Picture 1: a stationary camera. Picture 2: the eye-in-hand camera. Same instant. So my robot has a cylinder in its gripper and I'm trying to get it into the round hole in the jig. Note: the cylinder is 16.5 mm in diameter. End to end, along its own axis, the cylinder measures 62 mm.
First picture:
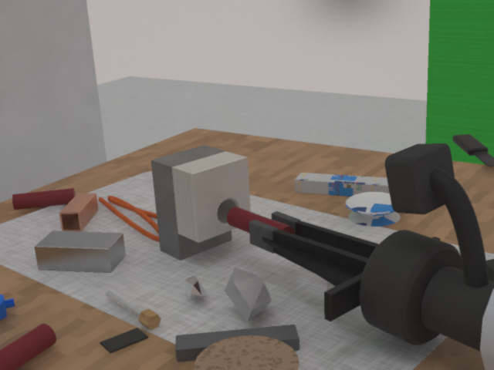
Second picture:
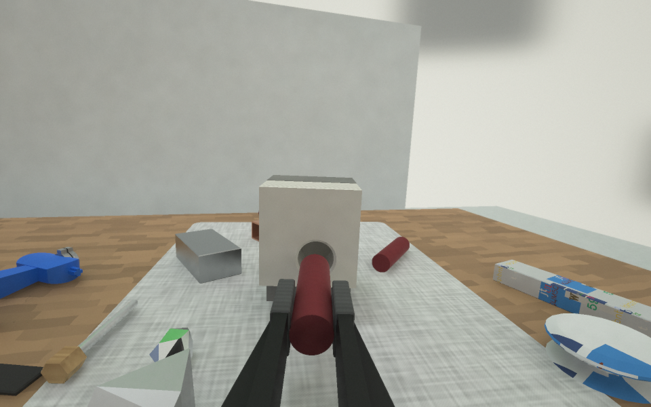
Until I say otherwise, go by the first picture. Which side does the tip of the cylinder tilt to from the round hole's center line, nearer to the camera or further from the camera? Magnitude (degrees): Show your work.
Tip at (234, 216)
10 mm back along its center line: (242, 219)
If it were straight, that would be at (242, 219)
The difference has a component of 0.0 px nearer to the camera
At about 0.88 px/mm, that's 0.0 / 0.88 = 0.0 mm
Its rear end leans asin(0.0 / 10) = 0° that way
Answer: 0°
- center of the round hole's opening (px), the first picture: (228, 211)
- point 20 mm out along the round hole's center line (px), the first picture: (243, 217)
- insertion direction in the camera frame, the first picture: [-0.66, -0.22, 0.72]
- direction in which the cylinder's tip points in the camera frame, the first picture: [-0.66, -0.22, 0.72]
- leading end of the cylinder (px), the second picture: (314, 268)
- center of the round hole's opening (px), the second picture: (315, 259)
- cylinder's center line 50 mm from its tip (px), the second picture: (312, 317)
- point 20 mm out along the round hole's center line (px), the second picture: (315, 273)
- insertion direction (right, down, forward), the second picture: [-0.02, -0.20, 0.98]
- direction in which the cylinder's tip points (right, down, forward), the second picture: [-0.01, -0.20, 0.98]
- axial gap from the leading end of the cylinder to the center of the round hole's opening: 8.3 mm
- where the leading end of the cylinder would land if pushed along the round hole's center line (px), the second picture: (314, 262)
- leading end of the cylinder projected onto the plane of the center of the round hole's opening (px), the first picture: (227, 214)
